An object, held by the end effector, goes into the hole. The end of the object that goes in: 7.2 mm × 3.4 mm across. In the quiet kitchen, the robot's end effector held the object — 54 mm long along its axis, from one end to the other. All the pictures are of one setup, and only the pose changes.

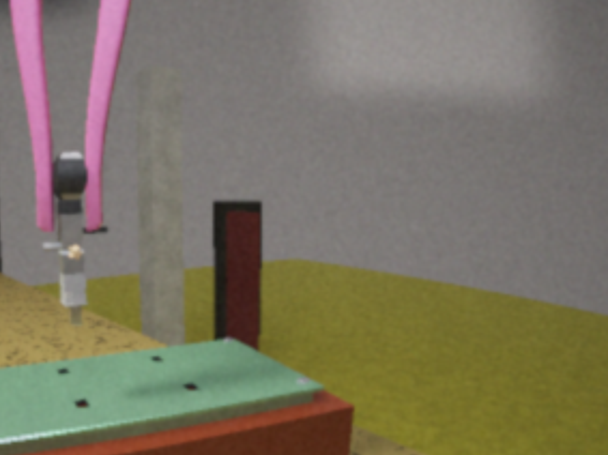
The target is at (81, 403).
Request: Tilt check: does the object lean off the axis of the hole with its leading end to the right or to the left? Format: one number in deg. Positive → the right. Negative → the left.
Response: 0.1

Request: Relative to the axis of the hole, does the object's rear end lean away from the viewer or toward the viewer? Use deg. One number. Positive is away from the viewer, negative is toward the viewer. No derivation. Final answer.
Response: -0.3

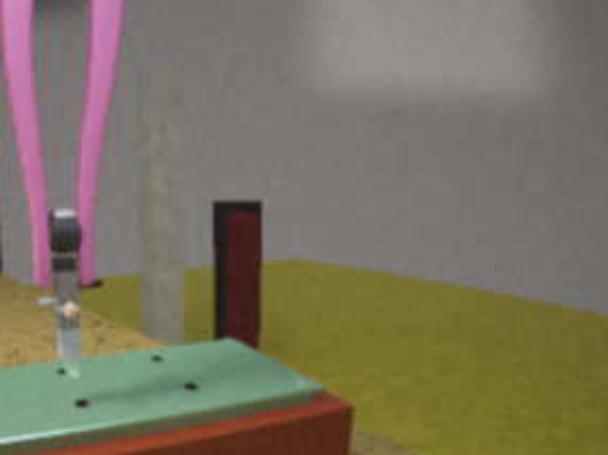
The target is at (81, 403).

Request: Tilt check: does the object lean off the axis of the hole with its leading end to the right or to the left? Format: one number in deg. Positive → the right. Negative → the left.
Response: 0.2

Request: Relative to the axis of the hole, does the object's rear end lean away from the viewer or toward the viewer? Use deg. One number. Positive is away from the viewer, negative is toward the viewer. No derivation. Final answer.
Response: -2.2

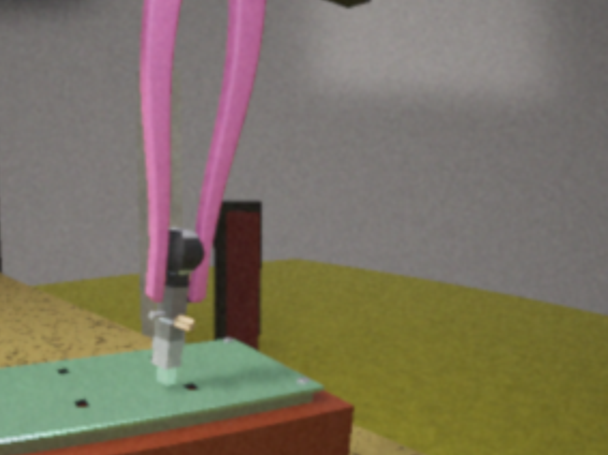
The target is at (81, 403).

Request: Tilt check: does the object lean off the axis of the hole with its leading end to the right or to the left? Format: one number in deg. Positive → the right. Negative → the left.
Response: -6.1

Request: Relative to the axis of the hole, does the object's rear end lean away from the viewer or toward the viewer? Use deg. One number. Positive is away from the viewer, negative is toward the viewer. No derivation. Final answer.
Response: -2.4
